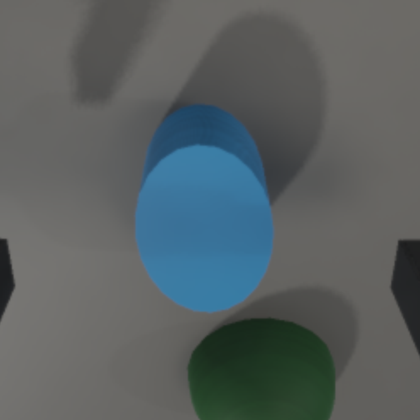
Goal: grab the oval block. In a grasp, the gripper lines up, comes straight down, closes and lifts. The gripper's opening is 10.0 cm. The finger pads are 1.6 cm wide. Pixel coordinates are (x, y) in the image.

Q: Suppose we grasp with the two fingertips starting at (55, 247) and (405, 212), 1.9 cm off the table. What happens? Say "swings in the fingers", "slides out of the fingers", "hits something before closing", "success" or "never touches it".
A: success
